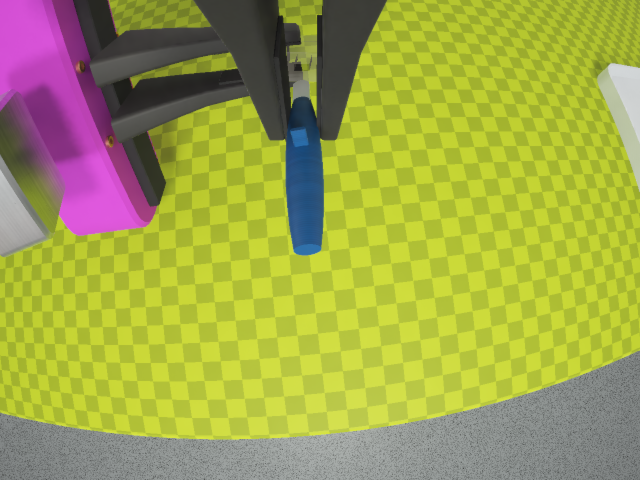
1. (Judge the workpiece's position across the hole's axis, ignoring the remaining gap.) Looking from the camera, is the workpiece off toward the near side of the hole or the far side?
Near side

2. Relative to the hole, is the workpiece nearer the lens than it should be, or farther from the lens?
Nearer

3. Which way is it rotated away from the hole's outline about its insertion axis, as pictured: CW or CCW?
CCW

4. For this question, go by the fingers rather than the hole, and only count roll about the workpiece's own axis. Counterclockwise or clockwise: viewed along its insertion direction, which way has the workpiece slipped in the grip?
It has slipped counterclockwise in the grip.

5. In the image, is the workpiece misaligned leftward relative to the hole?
No

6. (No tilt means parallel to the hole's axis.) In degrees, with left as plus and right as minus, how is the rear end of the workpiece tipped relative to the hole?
-8°

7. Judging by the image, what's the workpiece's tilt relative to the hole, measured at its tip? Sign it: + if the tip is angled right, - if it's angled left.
-8°

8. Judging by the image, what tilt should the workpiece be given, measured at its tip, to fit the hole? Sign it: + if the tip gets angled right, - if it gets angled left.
8°

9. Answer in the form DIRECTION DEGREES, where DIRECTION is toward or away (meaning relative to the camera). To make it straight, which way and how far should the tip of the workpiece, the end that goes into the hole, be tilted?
away 4

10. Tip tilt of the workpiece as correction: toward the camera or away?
As correction, the tip should be tilted 4° away from the camera.

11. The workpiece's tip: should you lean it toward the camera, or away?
away
